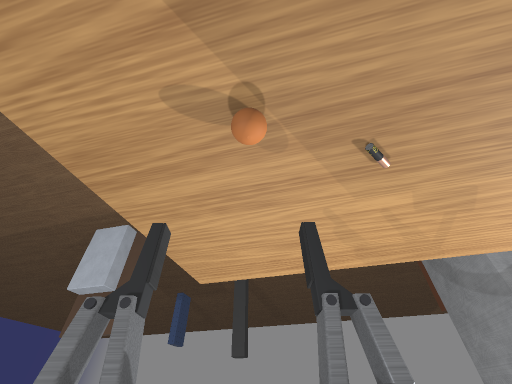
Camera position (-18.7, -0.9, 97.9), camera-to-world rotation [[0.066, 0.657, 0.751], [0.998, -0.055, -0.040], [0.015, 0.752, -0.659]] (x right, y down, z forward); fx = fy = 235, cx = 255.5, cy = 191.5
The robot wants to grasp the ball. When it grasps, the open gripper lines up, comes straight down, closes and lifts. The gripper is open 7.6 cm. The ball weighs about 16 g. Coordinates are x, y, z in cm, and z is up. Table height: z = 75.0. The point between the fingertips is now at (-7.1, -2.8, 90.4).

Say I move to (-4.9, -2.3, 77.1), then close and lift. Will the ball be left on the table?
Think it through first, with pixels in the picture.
Open fingertips: (211, 128) and (285, 128)
Their height above the table: 2.1 cm
Way in: clear.
The fingers overlap it by 1.7 cm from their tips.
Width at the pads: 3.5 cm
Once gripped, the pads press on it about 10° from head-on.
Weight: about 16 g
Center of mass: (249, 126), 0.1 cm horizontally from the middle of where it's gripped
The pads can hold that.
Answer: No.

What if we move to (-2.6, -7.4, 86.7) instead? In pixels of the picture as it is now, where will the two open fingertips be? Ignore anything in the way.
(143, 222) and (235, 221)

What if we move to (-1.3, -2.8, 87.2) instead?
(201, 233) and (289, 232)

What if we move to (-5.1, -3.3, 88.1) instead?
(179, 216) and (286, 215)

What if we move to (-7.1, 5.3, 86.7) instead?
(300, 175) and (412, 174)

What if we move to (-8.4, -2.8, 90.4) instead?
(161, 216) and (301, 215)

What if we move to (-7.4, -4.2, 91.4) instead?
(138, 242) and (277, 241)

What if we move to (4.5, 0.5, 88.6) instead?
(246, 273) and (322, 273)

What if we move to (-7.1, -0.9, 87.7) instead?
(208, 190) and (323, 190)
